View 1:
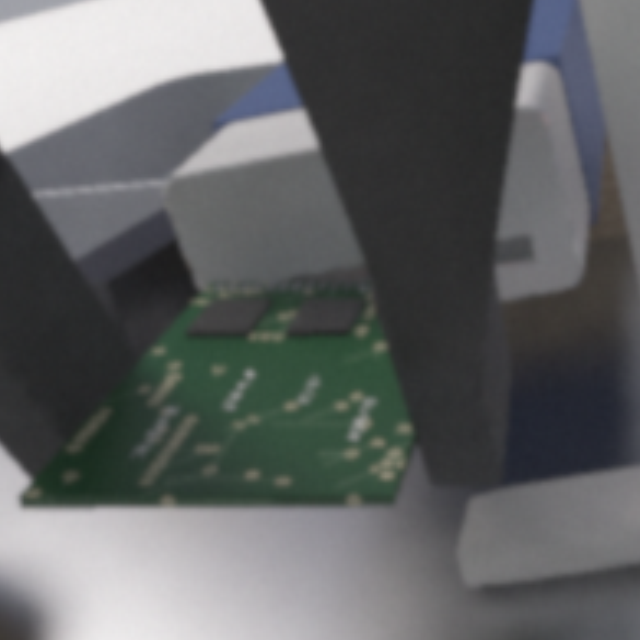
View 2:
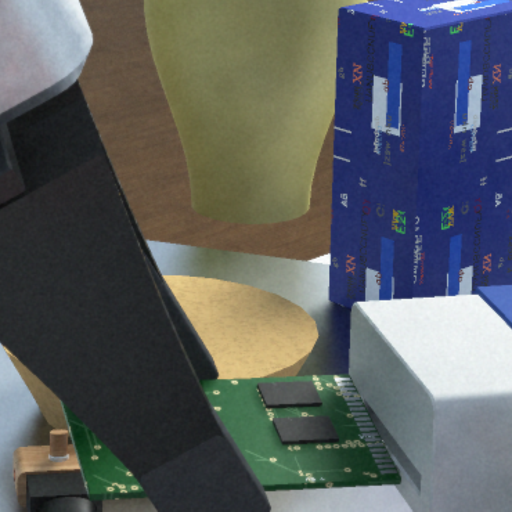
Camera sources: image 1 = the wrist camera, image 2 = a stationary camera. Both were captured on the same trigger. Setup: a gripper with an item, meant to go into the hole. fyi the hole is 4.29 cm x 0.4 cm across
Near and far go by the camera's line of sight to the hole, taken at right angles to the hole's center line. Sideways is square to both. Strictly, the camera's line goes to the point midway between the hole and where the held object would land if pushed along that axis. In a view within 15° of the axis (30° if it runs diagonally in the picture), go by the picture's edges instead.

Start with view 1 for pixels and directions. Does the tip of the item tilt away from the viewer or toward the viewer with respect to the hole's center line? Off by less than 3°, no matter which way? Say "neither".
neither
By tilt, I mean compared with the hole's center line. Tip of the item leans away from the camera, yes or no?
Yes
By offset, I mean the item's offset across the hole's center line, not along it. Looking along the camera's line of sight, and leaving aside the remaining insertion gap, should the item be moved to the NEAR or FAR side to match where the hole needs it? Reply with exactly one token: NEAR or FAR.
NEAR
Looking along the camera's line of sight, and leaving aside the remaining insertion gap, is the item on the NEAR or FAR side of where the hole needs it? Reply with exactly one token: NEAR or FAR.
FAR
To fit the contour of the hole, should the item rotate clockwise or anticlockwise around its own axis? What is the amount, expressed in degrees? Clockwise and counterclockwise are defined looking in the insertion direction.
anticlockwise, 11°
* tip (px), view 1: [339, 286]
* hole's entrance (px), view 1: [400, 272]
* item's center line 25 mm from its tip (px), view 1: [301, 349]
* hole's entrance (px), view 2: [389, 443]
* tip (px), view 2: [374, 427]
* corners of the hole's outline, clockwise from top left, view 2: [361, 397], [420, 476], [419, 494], [361, 413]
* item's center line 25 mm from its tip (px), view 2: [264, 432]
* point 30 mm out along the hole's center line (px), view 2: [253, 454]
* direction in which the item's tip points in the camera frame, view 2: [0.97, -0.01, 0.26]
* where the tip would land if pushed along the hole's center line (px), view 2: [375, 427]
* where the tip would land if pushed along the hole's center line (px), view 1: [340, 285]
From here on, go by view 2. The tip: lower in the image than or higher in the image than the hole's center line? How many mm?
higher, 4 mm
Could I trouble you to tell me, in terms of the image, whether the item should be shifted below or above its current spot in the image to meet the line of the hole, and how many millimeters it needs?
Below, 4 mm
